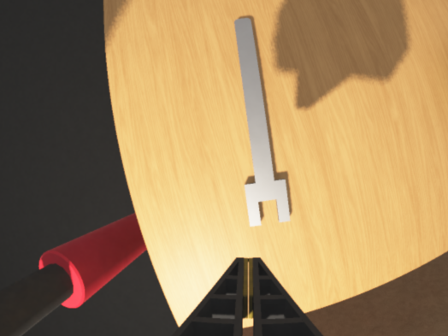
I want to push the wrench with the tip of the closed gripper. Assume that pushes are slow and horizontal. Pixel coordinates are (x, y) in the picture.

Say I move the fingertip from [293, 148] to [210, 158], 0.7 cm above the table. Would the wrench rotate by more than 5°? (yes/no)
yes
